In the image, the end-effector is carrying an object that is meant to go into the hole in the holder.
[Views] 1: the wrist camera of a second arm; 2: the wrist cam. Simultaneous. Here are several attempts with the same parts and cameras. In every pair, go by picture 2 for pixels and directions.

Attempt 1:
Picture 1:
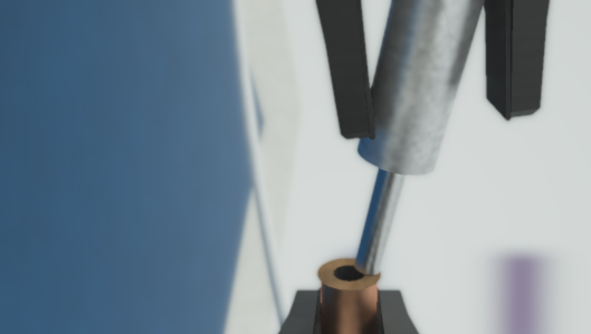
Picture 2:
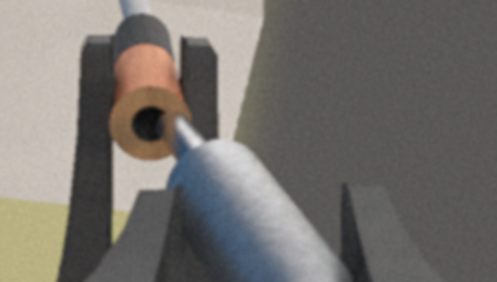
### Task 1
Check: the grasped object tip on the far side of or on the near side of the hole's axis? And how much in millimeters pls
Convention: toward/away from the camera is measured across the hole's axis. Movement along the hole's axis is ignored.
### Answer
0 mm
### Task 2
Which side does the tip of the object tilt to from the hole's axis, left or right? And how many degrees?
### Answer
left, 11°
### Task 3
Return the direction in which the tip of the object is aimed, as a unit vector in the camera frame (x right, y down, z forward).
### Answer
[-0.34, -0.38, 0.86]

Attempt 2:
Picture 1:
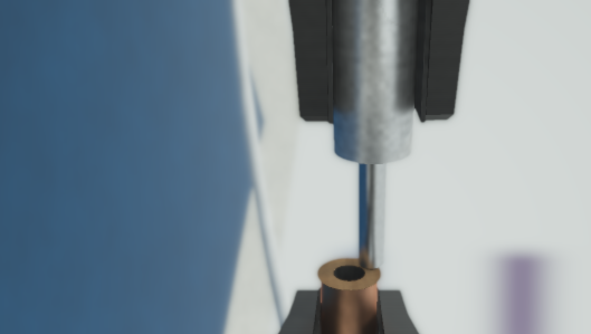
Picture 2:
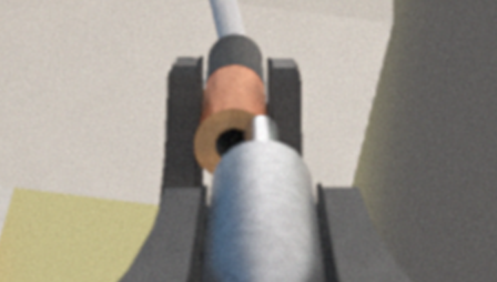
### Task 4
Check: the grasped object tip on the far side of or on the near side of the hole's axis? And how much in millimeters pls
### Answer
near side, 2 mm
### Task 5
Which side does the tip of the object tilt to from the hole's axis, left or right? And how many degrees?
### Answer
right, 1°
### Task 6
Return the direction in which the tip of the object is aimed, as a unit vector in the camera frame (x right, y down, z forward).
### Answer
[-0.02, -0.35, 0.94]

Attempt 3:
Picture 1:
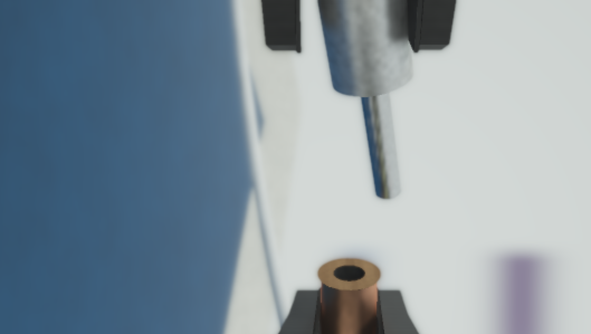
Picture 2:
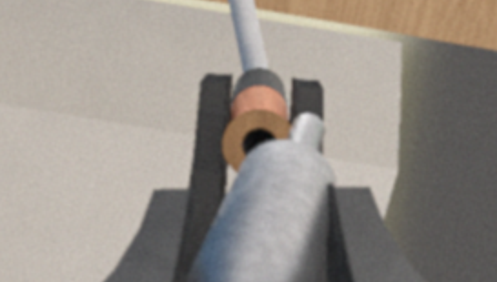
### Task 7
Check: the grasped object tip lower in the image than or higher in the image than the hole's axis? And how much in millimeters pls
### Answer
higher, 5 mm
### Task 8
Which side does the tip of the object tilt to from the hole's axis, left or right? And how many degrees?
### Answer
right, 10°
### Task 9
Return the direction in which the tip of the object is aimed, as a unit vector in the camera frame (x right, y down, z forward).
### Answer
[0.15, -0.36, 0.92]

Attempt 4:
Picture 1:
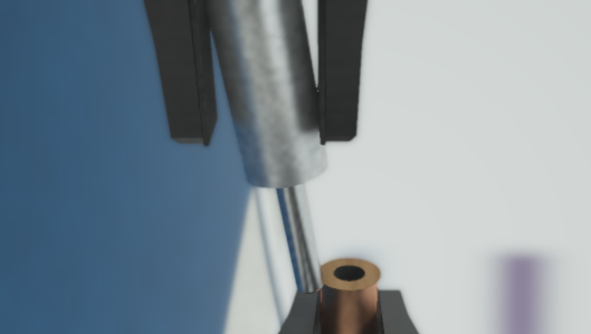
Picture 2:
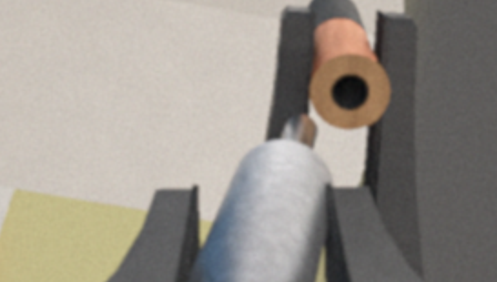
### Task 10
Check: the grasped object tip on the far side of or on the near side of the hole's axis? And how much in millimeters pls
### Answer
far side, 3 mm
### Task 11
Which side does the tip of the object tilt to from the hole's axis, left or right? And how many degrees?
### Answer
right, 8°
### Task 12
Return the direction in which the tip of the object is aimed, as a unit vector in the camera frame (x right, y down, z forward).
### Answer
[0.12, -0.36, 0.92]
